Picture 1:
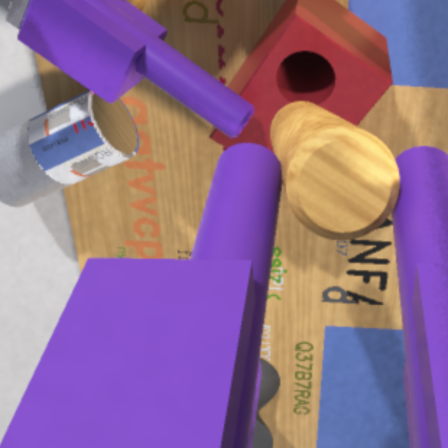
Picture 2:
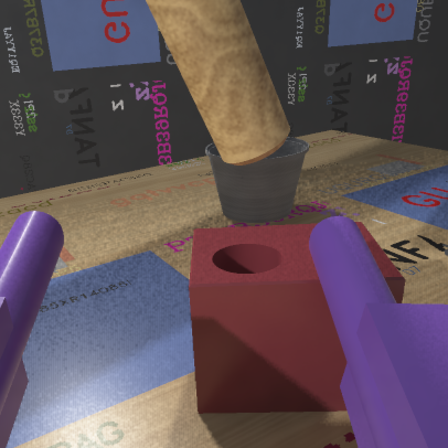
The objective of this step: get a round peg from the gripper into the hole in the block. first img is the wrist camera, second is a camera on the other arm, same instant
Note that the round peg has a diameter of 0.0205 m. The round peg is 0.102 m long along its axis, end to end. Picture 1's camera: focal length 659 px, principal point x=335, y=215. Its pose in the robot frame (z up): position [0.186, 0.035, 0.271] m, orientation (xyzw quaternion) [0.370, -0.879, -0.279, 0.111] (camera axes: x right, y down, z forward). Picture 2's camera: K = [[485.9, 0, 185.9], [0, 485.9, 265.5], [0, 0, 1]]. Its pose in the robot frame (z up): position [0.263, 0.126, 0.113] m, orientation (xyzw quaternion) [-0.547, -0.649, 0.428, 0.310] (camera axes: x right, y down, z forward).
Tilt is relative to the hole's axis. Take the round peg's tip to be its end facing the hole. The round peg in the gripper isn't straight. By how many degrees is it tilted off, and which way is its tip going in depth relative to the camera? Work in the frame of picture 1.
23°, tip away from the camera

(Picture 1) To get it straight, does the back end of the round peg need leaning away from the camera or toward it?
Away from the camera

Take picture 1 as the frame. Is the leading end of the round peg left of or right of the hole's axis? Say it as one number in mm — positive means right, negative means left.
0.6

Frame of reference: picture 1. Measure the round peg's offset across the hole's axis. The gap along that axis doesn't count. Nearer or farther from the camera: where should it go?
nearer

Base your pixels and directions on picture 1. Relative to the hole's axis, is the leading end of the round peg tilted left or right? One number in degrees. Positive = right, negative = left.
-5

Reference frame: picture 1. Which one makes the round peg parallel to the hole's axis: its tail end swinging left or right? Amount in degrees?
5° left
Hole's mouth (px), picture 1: x=305, y=79
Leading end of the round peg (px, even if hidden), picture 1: x=301, y=132
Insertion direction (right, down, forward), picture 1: [0.01, -0.57, 0.82]
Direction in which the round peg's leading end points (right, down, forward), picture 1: [-0.12, -0.21, 0.97]
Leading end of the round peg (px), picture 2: x=257, y=149
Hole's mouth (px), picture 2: x=247, y=257
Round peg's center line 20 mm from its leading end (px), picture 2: x=229, y=83
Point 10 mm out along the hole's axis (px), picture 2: x=246, y=227
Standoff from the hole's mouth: 32.8 mm
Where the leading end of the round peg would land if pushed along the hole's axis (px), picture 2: x=258, y=253
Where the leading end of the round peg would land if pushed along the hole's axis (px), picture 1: x=306, y=90

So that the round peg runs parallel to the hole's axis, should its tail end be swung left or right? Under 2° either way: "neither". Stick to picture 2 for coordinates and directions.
Right

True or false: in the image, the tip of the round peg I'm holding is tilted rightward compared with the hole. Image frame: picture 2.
True
